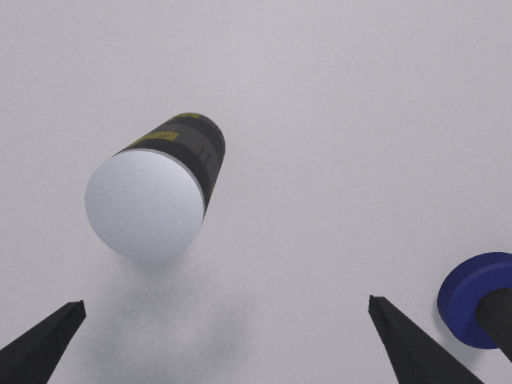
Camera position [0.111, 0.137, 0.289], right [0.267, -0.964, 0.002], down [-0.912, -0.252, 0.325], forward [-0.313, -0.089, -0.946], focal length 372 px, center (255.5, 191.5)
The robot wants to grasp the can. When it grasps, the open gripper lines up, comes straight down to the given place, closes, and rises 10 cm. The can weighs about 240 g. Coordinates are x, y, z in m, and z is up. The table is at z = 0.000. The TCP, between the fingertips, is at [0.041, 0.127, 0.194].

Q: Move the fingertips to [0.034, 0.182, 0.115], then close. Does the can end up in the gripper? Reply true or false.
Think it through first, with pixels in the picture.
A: Open fingertips: [40, 196] and [213, 193]
Their height above the table: 0.115 m
Way in: clear.
The fingers overlap it by 0.019 m from their tips.
Width at the pads: 0.054 m
Once gripped, the pads press on it about 5° from head-on.
Weight: about 240 g
Center of mass: [174, 169], 0.001 m horizontally from the middle of where it's gripped
The pads can hold that.
Answer: true
